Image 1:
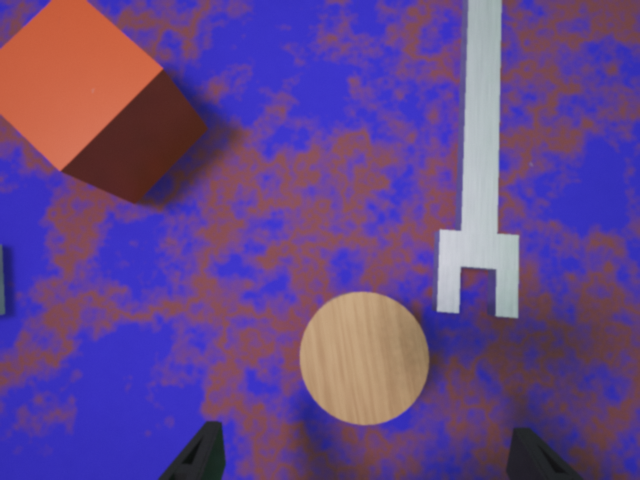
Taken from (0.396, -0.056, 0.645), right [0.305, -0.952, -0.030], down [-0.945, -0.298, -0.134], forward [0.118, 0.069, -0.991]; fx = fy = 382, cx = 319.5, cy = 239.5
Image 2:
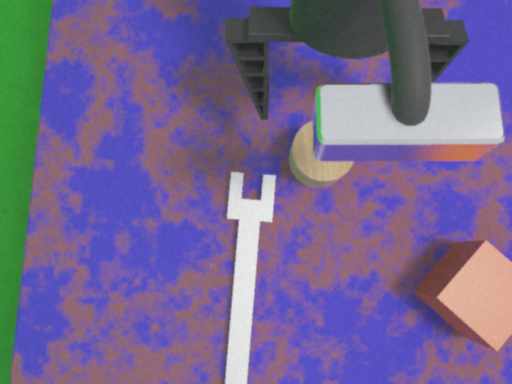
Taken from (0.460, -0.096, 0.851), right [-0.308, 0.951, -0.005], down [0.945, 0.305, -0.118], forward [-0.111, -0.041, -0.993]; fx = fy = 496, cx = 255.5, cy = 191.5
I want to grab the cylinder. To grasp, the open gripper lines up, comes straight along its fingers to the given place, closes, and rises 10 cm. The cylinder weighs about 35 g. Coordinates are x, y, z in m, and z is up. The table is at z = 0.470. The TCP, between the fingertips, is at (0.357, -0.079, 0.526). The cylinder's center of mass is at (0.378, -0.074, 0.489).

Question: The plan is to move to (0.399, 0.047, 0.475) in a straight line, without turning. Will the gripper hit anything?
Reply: Yes
